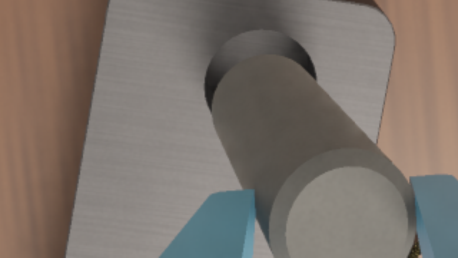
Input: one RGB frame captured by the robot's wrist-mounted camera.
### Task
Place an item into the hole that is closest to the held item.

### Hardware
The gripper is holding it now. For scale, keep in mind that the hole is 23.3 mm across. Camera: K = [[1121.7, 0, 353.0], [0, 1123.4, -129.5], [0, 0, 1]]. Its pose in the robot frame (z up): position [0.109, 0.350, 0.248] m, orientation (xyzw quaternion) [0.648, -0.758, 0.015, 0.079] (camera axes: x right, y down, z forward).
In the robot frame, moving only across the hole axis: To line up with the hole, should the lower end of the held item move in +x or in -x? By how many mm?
+x, 2 mm
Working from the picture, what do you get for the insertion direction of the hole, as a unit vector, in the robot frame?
[0.00, 0.00, -1.00]
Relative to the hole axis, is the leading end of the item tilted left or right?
Left
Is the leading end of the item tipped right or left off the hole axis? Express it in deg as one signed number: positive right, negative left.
-6.3
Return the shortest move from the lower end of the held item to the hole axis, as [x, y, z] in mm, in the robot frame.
[1.9, -0.1, 0.0]
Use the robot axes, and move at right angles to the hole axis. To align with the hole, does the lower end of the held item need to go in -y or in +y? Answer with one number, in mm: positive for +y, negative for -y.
0
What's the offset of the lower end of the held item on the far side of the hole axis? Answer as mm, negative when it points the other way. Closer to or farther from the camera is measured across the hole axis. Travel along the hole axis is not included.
2
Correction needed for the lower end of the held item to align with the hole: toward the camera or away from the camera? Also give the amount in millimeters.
Toward, 2 mm
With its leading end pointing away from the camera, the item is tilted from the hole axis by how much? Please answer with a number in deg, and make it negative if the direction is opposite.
1.2
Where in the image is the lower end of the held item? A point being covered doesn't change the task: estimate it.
(264, 105)
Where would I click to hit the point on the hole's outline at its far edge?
(272, 139)
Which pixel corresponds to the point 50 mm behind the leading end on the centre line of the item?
(316, 182)
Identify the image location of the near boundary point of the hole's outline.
(249, 31)
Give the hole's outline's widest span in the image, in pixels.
114 px
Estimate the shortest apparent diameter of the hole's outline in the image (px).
109 px
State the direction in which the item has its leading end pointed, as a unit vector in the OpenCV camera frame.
[-0.24, -0.04, 0.97]
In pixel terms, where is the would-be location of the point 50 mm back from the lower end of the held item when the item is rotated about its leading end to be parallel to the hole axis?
(283, 197)
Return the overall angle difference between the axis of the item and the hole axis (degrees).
6.4 degrees
